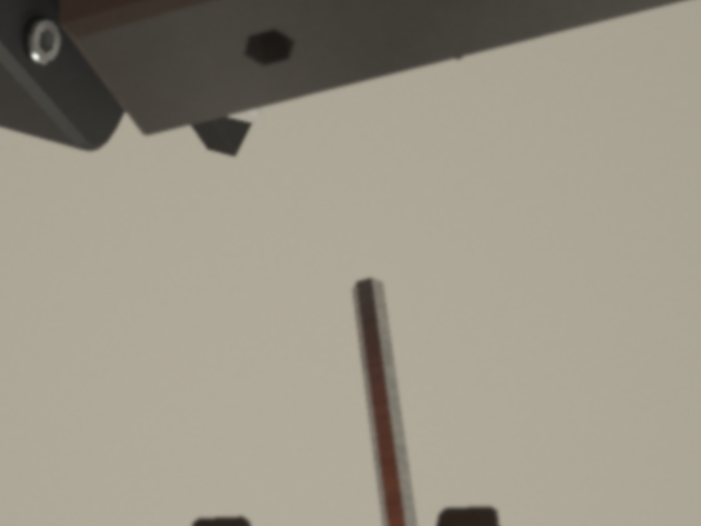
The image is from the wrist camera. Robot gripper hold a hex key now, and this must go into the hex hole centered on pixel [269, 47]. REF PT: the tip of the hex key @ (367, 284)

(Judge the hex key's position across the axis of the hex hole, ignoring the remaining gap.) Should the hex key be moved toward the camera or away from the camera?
toward the camera
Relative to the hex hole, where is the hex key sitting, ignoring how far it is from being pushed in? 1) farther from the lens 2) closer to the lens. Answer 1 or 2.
1
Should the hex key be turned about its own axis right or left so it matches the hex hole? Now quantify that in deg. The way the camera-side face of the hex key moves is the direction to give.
2 degrees right
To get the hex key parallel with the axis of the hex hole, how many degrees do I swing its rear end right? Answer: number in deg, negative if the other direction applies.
-2
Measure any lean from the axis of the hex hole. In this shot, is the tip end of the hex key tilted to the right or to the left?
It's tilted to the left.
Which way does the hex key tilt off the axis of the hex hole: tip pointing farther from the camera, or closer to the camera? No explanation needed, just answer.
Farther
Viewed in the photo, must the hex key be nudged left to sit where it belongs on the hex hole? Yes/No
Yes
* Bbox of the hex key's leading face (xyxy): [352, 276, 382, 292]
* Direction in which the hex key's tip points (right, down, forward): [-0.09, -0.94, 0.33]
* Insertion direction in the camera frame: [-0.06, -0.96, 0.28]
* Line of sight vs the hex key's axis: 60 degrees
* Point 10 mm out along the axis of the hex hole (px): (275, 154)
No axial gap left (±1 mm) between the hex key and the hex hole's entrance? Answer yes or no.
No
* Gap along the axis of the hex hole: 4.9 mm
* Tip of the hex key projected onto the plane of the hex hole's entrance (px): (363, 245)
